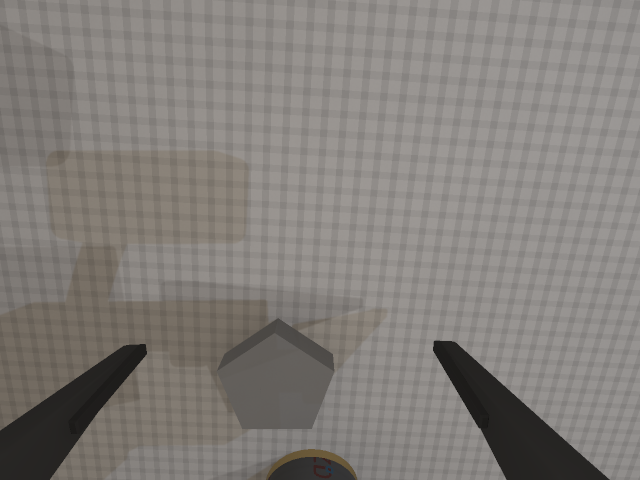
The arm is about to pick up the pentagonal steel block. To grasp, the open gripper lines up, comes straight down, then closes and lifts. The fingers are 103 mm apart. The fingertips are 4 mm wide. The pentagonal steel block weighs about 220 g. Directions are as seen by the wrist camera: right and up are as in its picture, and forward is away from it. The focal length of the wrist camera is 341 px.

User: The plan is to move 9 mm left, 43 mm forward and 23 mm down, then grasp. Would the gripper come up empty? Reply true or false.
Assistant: false
